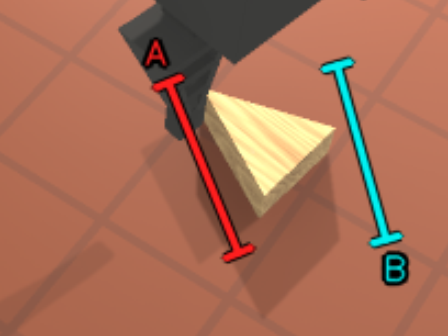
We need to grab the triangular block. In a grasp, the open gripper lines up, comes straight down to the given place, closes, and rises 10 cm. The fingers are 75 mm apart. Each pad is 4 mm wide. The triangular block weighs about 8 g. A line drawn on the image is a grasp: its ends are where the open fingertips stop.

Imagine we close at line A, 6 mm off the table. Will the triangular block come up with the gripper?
No
